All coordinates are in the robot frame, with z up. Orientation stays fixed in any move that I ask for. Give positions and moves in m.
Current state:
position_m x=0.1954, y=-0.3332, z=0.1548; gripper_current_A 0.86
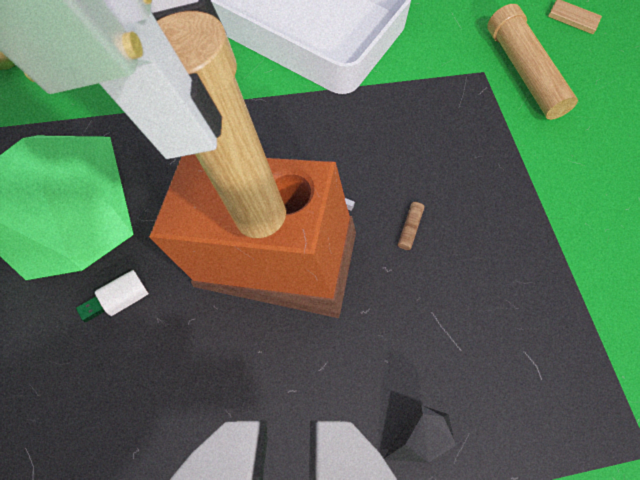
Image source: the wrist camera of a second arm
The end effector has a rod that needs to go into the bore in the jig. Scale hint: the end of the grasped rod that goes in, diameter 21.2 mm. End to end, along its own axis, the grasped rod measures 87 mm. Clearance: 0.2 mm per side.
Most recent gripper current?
0.86 A
